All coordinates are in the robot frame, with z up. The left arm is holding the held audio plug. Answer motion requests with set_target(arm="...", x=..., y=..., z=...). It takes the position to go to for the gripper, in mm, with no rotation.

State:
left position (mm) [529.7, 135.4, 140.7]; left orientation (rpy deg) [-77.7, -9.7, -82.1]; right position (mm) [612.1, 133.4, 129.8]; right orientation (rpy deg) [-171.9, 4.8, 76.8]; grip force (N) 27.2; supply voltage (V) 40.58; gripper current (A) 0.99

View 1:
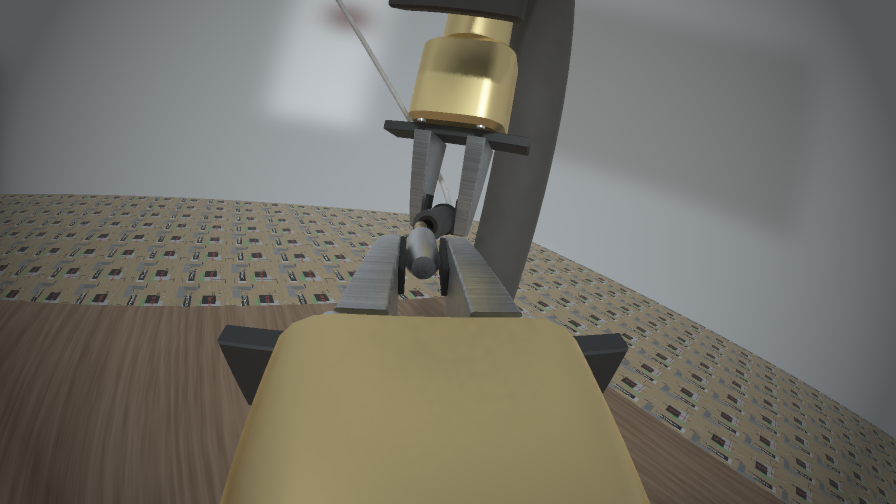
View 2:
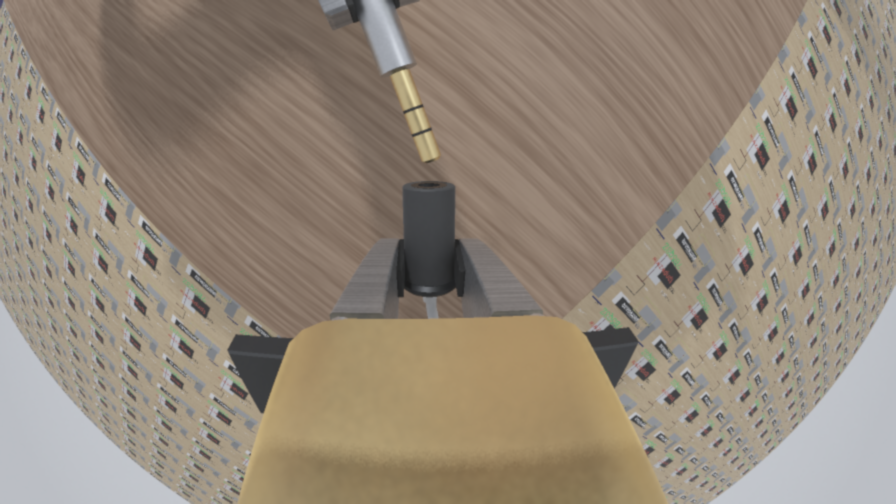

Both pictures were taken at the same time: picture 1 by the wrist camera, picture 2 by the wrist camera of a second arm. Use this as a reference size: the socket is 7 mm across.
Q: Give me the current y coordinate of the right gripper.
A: 133.4 mm
